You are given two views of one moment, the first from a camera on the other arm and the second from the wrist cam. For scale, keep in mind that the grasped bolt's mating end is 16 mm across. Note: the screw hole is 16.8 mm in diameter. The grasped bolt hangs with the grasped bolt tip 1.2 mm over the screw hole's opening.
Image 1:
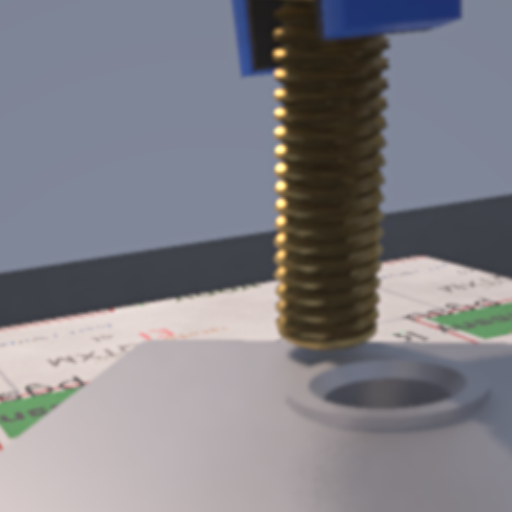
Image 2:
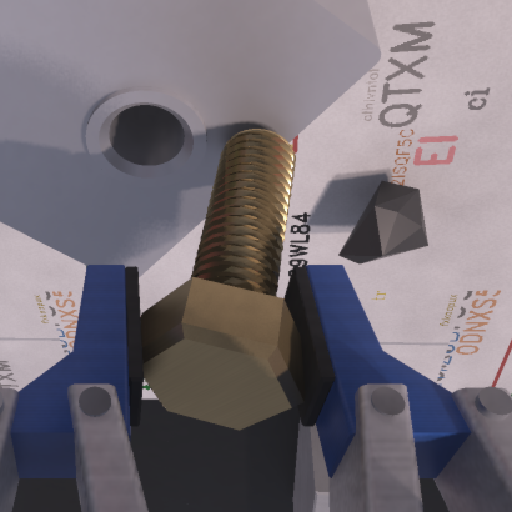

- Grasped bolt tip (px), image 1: (326, 330)
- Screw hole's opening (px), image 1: (386, 383)
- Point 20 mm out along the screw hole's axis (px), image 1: (384, 230)
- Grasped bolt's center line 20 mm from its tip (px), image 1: (329, 201)
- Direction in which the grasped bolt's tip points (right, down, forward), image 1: [0.04, 0.86, 0.51]
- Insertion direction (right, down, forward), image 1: [0.08, 0.92, 0.38]
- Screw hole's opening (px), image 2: (145, 142)
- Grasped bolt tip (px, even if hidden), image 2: (258, 156)
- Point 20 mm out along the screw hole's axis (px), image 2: (137, 204)
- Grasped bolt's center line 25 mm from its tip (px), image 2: (242, 237)
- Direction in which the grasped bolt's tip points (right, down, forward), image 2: [0.27, -0.71, 0.65]
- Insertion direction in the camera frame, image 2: [0.13, -0.73, 0.67]
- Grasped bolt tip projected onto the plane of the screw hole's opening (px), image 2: (258, 153)
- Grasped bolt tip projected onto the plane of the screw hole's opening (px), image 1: (327, 338)
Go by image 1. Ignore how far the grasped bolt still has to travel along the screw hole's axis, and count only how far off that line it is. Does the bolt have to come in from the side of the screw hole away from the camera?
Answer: Yes
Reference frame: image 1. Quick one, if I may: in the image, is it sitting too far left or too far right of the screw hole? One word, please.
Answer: left
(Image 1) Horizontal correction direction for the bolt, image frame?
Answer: right
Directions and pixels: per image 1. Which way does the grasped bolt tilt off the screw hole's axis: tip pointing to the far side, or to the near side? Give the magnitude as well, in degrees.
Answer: 8° to the far side
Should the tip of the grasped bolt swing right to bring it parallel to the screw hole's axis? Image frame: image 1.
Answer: Yes
